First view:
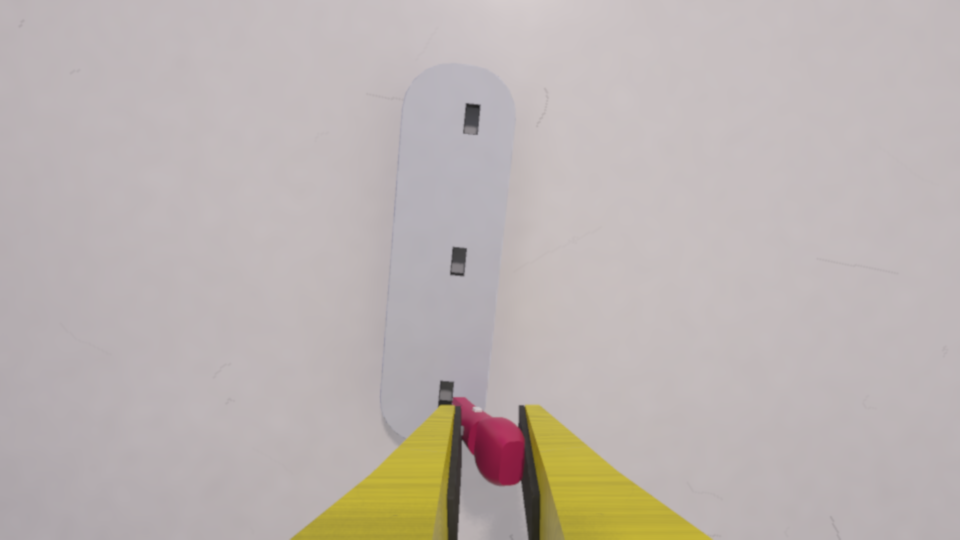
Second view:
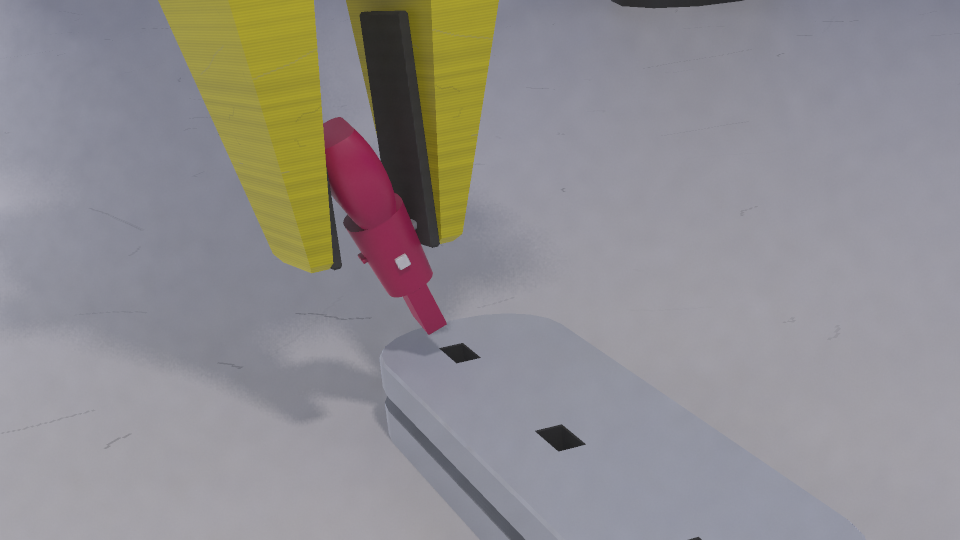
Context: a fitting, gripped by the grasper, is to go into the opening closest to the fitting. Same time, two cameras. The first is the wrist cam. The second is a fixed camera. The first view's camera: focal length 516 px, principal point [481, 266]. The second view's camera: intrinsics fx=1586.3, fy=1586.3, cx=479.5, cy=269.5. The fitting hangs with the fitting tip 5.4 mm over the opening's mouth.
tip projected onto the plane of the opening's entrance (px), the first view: [457, 401]
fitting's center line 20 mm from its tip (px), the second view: [374, 216]
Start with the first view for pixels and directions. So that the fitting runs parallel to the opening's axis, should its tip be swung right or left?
right
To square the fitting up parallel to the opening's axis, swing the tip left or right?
right
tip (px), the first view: [457, 409]
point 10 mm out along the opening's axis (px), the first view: [443, 408]
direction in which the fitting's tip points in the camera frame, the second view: [0.40, 0.79, 0.47]
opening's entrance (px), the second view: [459, 352]
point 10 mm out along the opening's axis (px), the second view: [453, 291]
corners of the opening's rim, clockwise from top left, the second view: [440, 348], [462, 343], [479, 357], [457, 362]
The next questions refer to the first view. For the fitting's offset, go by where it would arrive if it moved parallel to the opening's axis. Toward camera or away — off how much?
2 mm away from the camera.
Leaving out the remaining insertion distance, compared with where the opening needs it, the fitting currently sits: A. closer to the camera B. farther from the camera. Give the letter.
B
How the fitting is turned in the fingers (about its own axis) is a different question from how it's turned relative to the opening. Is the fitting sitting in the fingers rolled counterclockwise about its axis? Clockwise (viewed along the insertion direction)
no
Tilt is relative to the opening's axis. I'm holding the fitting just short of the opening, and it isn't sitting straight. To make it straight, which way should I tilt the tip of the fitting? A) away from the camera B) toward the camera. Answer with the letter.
B
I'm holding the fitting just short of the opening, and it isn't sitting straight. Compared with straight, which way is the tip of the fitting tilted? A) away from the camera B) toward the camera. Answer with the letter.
A
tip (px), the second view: [430, 321]
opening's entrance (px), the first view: [445, 394]
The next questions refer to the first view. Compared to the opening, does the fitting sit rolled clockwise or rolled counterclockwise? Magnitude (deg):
2.5 degrees clockwise
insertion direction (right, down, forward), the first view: [-0.01, -0.13, 0.99]
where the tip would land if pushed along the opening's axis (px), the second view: [434, 354]
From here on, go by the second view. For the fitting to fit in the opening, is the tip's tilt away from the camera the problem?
Yes
